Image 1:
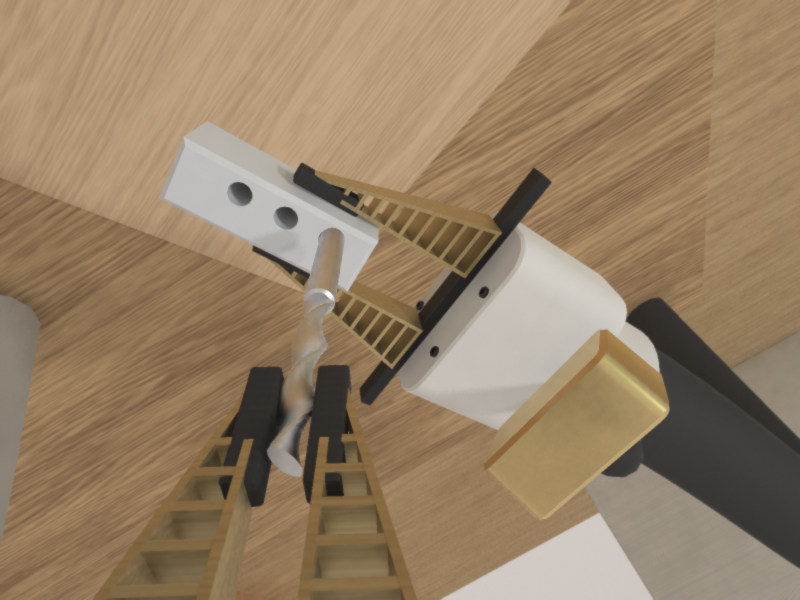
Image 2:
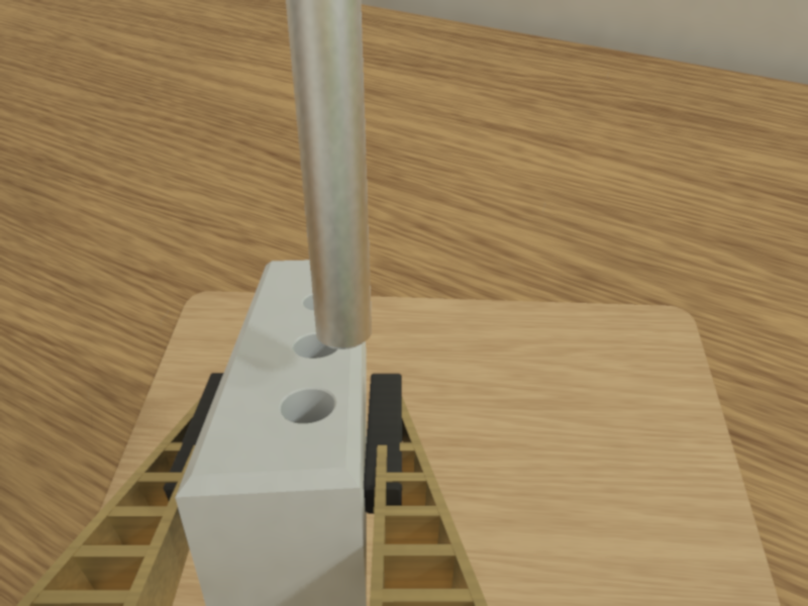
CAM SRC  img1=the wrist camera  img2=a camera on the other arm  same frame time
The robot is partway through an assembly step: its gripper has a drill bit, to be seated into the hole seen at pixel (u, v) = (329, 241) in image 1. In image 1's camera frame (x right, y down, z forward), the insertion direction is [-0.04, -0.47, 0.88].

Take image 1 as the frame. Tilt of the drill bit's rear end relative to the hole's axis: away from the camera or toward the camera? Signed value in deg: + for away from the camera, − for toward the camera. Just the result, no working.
0.0
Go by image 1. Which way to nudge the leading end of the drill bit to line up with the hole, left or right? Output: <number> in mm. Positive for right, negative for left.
-1
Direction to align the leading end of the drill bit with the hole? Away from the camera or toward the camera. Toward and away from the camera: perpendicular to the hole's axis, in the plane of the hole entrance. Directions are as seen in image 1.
Away
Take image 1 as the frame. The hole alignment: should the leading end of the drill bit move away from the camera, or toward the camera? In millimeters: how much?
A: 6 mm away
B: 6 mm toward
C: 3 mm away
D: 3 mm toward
A
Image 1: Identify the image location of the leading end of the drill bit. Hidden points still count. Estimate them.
x=332, y=238
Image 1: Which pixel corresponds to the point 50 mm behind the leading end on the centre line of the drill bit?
x=317, y=311
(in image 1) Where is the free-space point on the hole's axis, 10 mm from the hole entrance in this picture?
x=327, y=252
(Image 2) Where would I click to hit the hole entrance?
x=307, y=404
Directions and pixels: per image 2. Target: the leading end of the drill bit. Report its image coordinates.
x=344, y=337
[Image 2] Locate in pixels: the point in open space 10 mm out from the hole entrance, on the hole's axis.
x=302, y=352
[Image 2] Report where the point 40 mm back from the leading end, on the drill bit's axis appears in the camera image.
x=326, y=46
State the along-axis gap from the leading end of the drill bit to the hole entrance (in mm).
12 mm
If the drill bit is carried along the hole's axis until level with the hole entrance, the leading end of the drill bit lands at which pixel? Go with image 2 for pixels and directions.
x=348, y=399
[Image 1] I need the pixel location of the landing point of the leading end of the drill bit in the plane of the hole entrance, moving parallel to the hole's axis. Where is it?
x=335, y=225
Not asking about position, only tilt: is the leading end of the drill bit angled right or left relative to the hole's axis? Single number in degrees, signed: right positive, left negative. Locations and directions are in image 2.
0.0
